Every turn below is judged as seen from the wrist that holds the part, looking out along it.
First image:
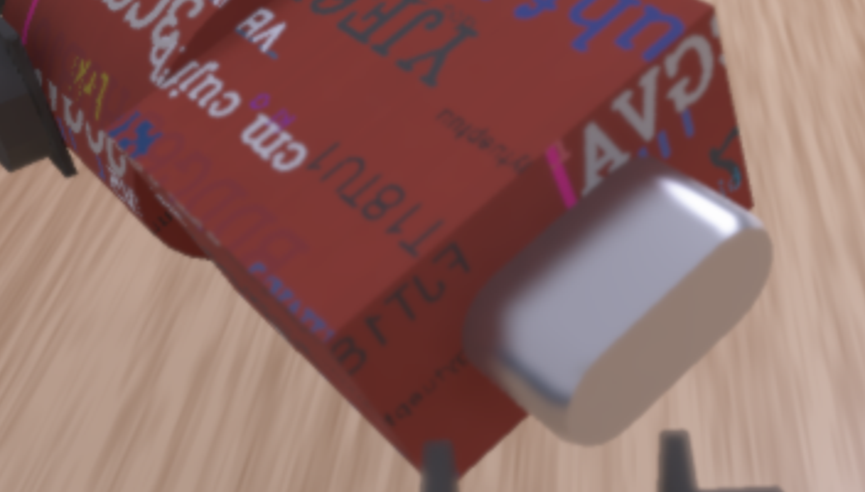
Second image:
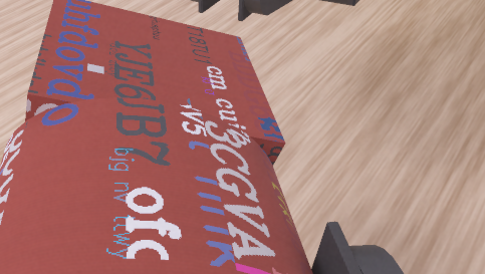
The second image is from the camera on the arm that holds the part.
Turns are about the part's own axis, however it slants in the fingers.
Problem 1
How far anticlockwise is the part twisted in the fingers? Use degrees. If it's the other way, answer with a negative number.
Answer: -16.1

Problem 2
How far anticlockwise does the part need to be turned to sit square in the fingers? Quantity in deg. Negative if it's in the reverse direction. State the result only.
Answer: 16.1
